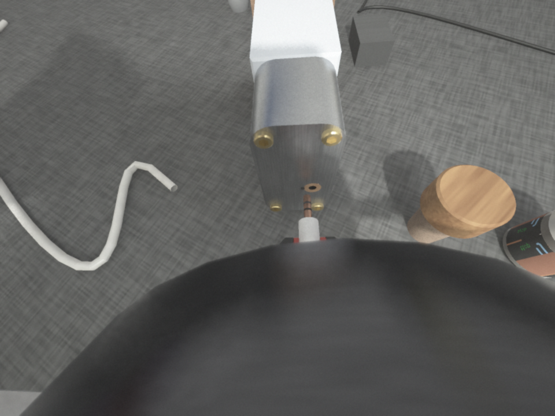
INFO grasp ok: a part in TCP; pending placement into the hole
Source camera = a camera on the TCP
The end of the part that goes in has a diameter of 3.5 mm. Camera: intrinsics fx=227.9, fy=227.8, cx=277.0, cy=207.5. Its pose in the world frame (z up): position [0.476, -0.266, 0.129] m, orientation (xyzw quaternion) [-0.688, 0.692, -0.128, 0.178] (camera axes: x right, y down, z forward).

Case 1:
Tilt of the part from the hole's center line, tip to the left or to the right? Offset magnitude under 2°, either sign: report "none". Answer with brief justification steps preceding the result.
Tip at [306, 195]
20 mm back along its center line: [309, 234]
If it were straight, that would be at [308, 237]
The difference has a component of 0.4 px to the right
At about 2.38 px/mm, that's 0.4 / 2.38 = 0.2 mm
Its tail end leans asin(0.2 / 20) = 1° that way, so its tip points to the left
So: none

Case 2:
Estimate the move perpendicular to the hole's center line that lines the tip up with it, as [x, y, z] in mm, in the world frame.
[0.0, -2.9, -0.6]

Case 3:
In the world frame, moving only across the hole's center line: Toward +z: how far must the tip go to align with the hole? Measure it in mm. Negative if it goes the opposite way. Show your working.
Move to the right ≈ 2.8 mm, along [0.00, -1.00, 0.08]
Move away from the viewer ≈ 0.8 mm, along [0.00, -0.08, -1.00]
z: 2.8 × 0.08 + 0.8 × -1.0 = -0.6 mm
So: -0.6

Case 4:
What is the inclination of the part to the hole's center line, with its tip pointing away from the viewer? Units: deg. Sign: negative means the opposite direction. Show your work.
If it were straight, the part would be seen about 62° from end-on
It's seen about 54° from end-on
Its tail end leans 62 - 54 = 8° toward the viewer, so its tip points away from the viewer
So: 8

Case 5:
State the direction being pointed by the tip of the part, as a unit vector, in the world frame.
[0.99, 0.00, -0.14]

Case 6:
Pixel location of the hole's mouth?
[312, 187]

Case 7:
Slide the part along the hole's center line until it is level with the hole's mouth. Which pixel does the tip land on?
[306, 187]

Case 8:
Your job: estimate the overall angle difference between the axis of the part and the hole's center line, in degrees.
8°
